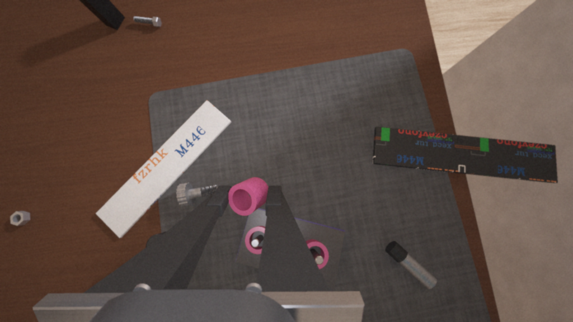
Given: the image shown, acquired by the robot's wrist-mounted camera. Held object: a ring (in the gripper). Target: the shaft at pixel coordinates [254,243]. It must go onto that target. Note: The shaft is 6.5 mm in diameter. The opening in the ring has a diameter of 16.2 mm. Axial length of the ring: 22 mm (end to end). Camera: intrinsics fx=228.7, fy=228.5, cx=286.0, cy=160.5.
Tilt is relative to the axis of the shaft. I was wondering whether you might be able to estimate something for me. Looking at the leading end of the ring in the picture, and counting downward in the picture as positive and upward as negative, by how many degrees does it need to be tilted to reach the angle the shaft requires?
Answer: +22°
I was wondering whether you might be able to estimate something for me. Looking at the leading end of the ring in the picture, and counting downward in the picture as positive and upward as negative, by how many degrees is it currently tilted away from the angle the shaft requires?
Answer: -22°
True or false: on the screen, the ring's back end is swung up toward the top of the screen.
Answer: False
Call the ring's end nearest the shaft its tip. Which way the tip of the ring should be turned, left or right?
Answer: It should be turned to the left.
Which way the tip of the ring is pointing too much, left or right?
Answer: It points too much to the right.
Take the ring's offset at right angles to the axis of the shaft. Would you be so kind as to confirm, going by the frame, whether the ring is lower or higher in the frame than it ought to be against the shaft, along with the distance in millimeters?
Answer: Higher, 41 mm
